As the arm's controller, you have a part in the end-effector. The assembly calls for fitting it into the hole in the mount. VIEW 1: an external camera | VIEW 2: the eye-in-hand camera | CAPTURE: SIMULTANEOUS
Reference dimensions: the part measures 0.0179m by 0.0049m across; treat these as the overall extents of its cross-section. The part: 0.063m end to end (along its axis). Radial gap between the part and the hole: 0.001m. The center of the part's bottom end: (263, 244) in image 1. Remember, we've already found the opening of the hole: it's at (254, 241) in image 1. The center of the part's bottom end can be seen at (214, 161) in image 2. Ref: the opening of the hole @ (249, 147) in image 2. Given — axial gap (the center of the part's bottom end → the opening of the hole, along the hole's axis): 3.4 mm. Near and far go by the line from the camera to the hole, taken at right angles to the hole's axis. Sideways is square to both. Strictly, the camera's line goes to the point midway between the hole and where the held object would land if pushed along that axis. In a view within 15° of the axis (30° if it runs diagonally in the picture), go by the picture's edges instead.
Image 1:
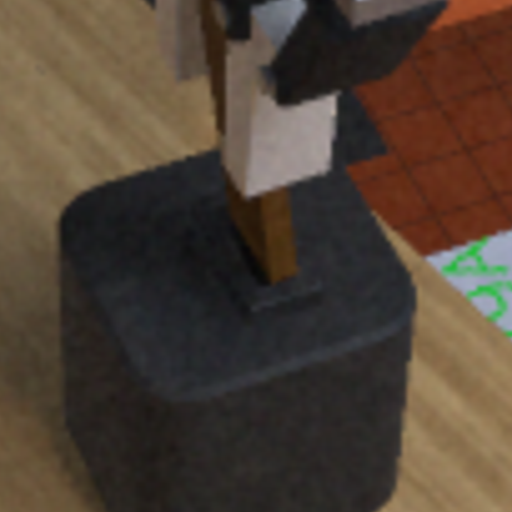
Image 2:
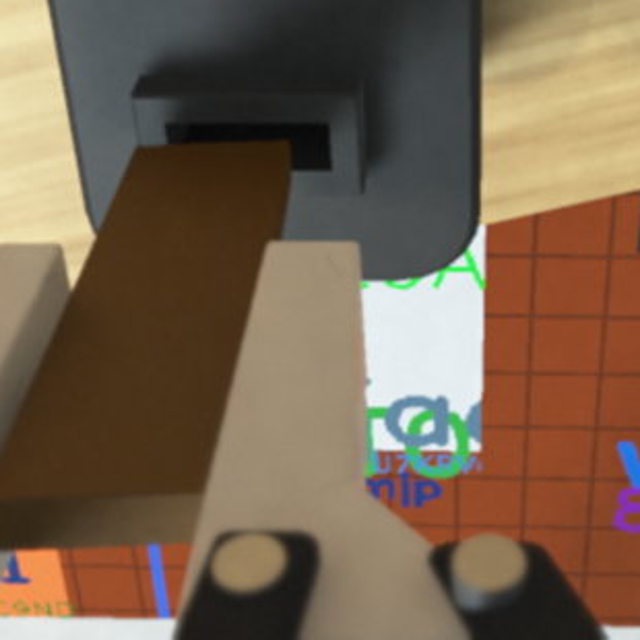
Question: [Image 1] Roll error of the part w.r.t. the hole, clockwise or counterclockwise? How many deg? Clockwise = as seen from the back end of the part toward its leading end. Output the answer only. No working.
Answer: 0°
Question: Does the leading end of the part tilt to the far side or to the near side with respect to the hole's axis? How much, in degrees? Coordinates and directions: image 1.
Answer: near side, 1°
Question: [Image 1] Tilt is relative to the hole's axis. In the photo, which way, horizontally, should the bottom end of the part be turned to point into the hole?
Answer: Left
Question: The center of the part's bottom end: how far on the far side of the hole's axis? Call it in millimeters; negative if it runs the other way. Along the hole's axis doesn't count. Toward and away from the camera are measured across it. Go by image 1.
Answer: -3.2
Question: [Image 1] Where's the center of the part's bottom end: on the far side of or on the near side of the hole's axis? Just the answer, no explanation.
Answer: near side
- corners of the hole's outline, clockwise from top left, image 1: (214, 207), (249, 196), (296, 276), (260, 288)
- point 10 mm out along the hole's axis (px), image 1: (256, 204)
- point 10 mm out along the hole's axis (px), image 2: (235, 191)
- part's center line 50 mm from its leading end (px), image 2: (139, 414)
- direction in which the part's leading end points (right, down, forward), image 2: [-0.04, -0.41, 0.91]
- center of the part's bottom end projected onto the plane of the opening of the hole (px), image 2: (219, 147)
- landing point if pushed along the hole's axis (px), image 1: (263, 256)
